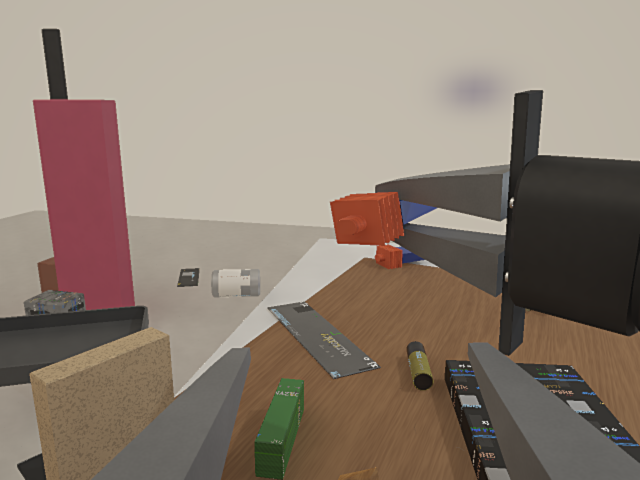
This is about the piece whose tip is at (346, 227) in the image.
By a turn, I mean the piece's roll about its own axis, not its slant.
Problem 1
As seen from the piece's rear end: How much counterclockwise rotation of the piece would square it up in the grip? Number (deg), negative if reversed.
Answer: +9
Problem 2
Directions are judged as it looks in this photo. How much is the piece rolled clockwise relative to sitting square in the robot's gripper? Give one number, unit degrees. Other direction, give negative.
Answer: -9
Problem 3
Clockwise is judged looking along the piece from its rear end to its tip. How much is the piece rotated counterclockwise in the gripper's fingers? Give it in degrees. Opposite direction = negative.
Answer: -9
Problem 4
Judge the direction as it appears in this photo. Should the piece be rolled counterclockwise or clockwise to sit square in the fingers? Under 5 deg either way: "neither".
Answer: Clockwise
